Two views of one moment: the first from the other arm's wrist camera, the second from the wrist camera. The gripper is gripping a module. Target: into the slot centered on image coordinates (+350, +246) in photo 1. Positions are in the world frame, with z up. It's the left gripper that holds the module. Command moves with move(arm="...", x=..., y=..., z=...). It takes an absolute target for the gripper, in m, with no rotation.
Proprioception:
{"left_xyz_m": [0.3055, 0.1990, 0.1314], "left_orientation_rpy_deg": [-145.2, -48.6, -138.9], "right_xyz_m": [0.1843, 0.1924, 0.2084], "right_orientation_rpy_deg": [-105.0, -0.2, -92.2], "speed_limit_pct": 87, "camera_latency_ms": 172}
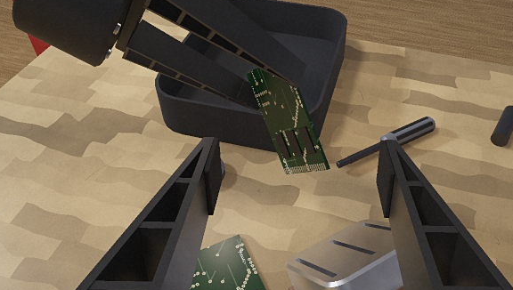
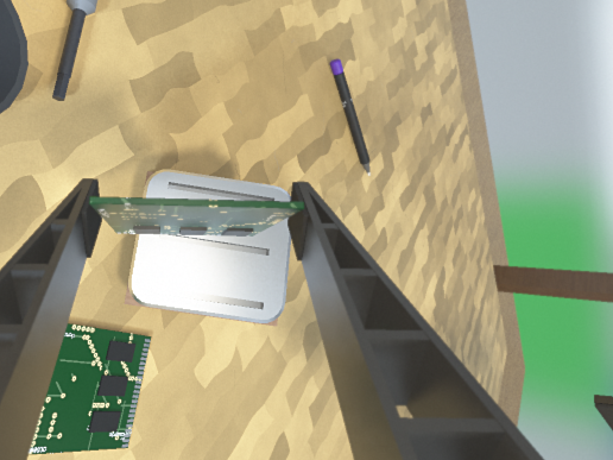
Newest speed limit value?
87%

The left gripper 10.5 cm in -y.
move(arm="left", x=0.3055, y=0.0940, z=0.1314)
